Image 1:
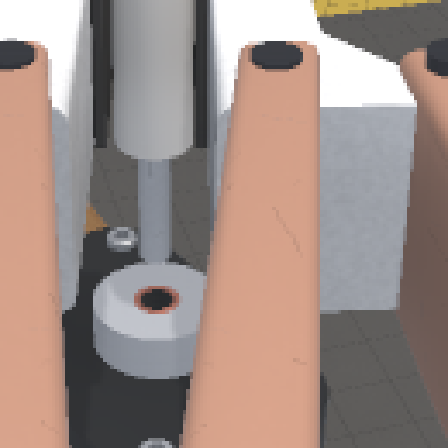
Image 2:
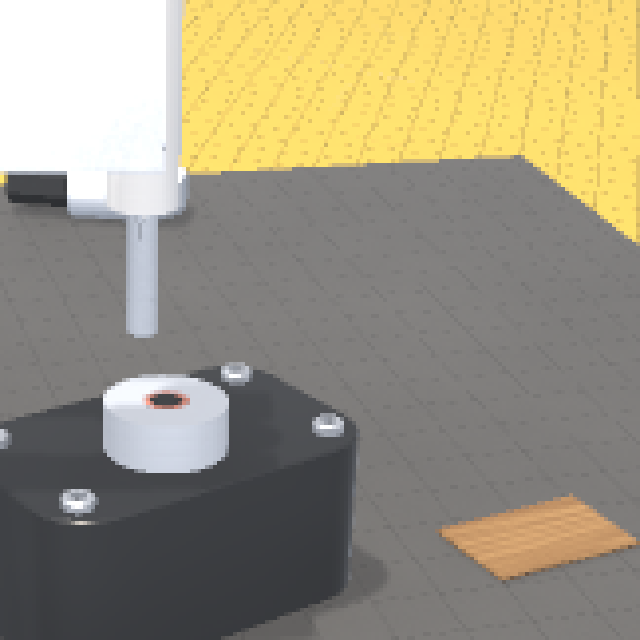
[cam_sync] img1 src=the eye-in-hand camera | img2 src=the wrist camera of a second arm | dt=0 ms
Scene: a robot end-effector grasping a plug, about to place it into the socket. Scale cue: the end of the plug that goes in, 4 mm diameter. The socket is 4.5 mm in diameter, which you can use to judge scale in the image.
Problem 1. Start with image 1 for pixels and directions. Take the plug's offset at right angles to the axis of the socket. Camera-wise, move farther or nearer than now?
Farther

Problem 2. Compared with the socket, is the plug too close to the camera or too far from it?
Too close
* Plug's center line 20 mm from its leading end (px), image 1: (153, 125)
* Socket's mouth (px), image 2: (166, 400)
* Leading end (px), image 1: (155, 257)
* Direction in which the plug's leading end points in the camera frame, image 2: [-0.04, 0.87, 0.49]
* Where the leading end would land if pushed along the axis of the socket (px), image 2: (142, 399)
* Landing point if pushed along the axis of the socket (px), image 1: (155, 314)
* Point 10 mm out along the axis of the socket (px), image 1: (156, 239)

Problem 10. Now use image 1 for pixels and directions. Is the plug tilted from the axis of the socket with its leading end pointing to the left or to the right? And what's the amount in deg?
0°
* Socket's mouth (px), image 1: (157, 299)
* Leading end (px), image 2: (142, 334)
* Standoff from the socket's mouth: 9.5 mm
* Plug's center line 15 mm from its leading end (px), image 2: (142, 225)
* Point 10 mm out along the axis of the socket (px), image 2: (167, 331)
